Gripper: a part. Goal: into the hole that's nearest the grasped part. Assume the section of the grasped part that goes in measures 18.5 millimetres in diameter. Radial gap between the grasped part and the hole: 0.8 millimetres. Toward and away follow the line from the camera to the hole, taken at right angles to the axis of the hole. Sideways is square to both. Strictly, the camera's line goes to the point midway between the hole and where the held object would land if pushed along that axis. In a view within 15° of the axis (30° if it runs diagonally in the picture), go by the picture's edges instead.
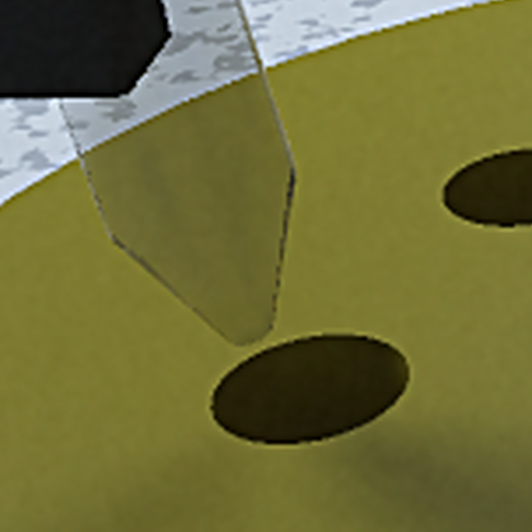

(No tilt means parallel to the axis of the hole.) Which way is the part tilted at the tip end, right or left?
Right

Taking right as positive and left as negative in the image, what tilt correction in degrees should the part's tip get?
-9°

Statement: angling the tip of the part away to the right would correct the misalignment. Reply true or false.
false

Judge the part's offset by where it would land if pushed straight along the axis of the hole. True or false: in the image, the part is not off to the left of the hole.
False

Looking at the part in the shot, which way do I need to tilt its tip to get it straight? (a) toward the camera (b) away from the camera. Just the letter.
a

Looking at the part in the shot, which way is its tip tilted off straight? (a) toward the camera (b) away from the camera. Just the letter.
b

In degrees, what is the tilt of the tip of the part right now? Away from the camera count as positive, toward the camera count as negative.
+2°
